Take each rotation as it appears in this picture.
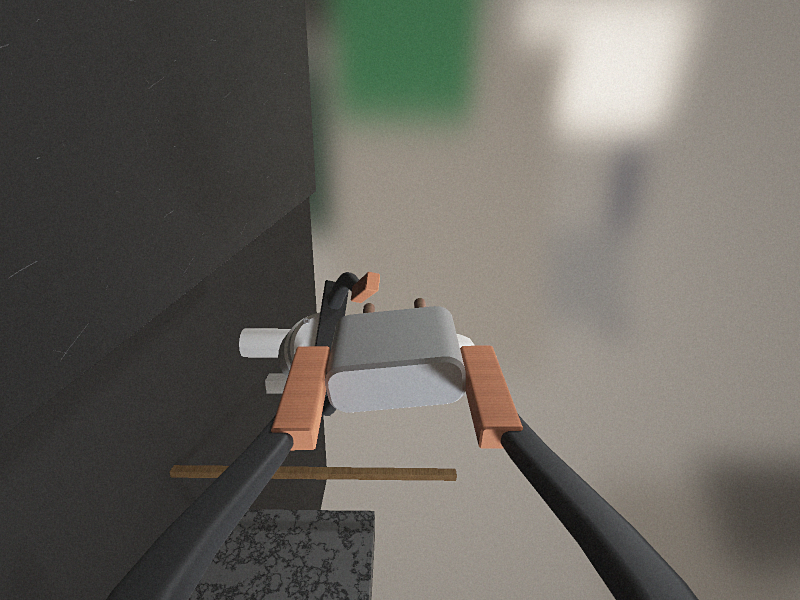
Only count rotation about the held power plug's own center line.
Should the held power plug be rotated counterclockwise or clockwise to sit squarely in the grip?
clockwise
